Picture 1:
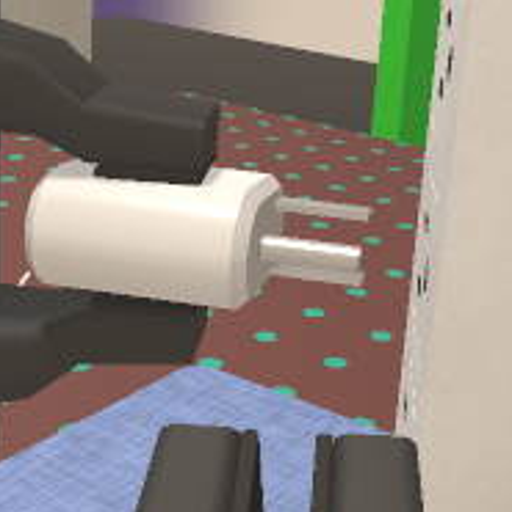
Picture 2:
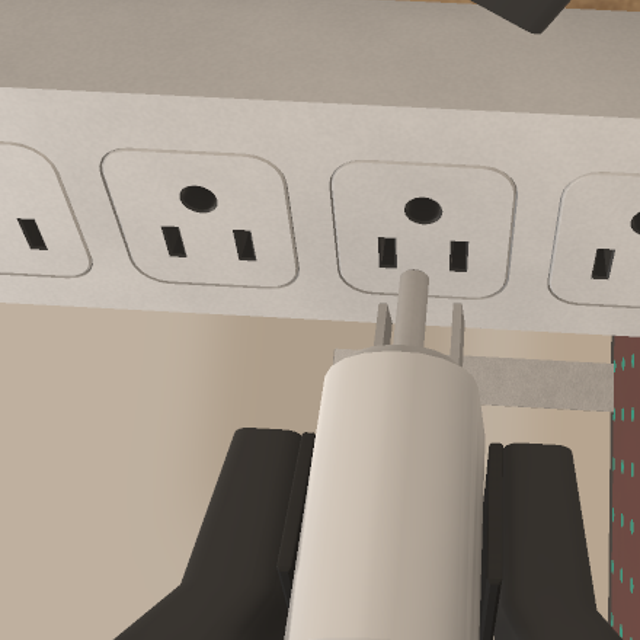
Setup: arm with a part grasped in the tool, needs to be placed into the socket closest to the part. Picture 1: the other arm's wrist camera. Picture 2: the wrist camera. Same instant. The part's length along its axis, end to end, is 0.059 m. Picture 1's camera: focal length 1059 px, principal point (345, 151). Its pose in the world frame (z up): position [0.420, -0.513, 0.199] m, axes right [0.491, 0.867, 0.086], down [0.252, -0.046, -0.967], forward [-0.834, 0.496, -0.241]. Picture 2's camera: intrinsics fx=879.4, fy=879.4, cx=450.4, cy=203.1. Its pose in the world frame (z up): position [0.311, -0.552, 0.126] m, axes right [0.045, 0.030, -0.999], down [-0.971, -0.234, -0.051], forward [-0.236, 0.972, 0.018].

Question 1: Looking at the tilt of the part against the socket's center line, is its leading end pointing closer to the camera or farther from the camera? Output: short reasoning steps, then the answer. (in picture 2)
If it were straight, the part would be seen about 50° from end-on
It's seen about 58° from end-on
Its rear end leans 58 - 50 = 8° farther from the camera, so its leading end points closer to the camera
Answer: Closer

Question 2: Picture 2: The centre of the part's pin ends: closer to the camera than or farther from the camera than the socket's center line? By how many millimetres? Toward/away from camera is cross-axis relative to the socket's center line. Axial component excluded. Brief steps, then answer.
Picture 2: leading end at (418, 295), socket at (423, 235)
Picture 1: leading end at (365, 252), socket at (424, 263)
Let g be the gap along the axis, d the offset away from picture 2's camera, and s the offset to the right in picture 2
s ≈ 0.3 mm
In picture 2 it looks 10.2 mm out along the axis: 0.72 g + 0.69 d = 10.2
In picture 1 it looks 11.2 mm out along the axis: 1.0 g + 0.08 d + 0.03 s = 11.2
Solving: g = 10.9 mm, d = 3.4 mm
Answer: 3.4 mm farther

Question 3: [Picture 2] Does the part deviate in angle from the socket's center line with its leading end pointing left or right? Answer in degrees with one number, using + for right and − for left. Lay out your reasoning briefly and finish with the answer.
Leading end at (418, 295)
50 mm back along its center line: (391, 615)
If it were straight, that would be at (389, 599)
The difference has a component of 3.4 px right
At about 7.73 px/mm, that's 3.4 / 7.73 = 0.4 mm
Its rear end leans asin(0.4 / 50) = 0° that way
Answer: 0

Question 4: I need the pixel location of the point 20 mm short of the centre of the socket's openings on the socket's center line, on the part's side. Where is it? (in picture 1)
(315, 254)

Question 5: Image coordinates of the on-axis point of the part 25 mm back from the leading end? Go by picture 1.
(234, 236)

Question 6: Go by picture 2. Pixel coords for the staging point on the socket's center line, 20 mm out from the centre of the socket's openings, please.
(414, 326)

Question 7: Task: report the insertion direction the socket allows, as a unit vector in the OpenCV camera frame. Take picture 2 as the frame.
[0.05, -0.70, 0.72]

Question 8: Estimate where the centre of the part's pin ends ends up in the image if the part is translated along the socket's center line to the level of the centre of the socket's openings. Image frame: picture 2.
(423, 247)

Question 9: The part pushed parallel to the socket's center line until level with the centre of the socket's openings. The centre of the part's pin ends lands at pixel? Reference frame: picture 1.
(423, 258)
